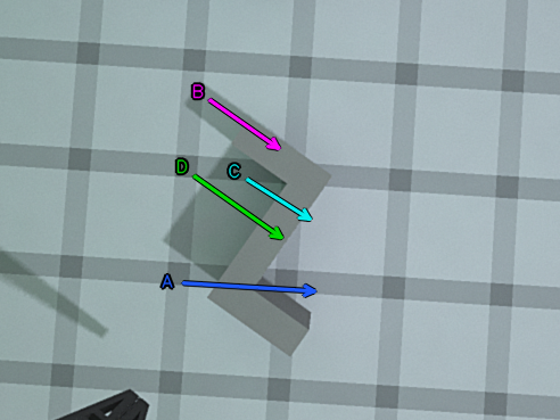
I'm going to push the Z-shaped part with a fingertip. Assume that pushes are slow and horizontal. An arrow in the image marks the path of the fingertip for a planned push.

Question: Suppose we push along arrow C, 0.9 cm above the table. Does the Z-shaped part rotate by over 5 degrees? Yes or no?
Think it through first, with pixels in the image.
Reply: The push goes from [247, 179] to [309, 218].
In the image, it goes mostly right.
The center of mass is at [273, 233].
The push's line passes above the center of mass.
Pushing right, above the center of mass, turns it clockwise.
Answer: Yes
